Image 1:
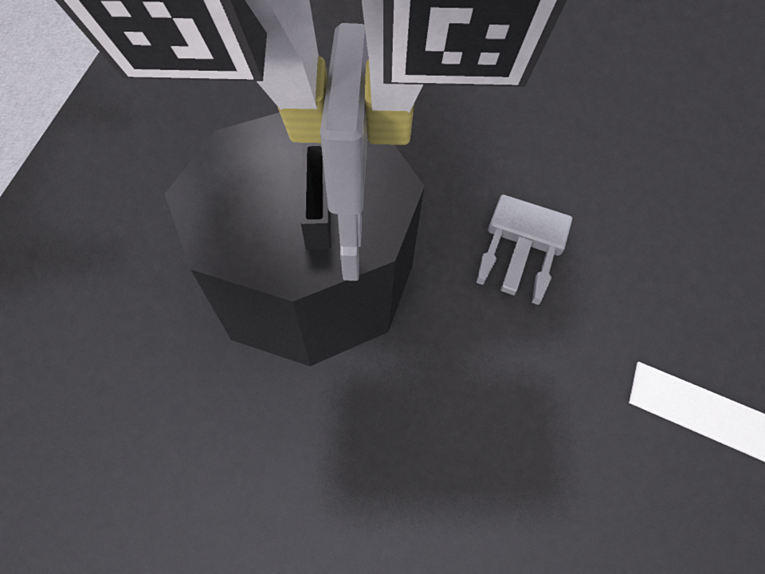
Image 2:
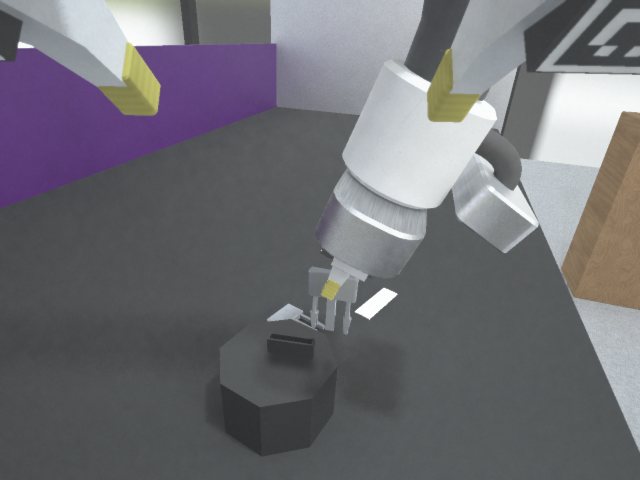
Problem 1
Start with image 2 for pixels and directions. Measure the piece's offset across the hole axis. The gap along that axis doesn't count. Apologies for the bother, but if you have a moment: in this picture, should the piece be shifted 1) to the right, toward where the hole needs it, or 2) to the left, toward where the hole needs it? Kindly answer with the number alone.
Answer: 2

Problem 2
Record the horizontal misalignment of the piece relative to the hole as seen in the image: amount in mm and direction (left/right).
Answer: 27.8 mm right

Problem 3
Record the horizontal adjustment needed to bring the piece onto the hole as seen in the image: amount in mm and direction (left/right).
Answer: 27.8 mm left

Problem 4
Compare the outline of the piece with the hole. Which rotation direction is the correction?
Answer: Counterclockwise

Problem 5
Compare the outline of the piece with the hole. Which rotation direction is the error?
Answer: Clockwise

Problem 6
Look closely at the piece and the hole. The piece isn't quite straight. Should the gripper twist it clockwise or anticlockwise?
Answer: anticlockwise

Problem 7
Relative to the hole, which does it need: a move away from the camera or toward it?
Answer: toward
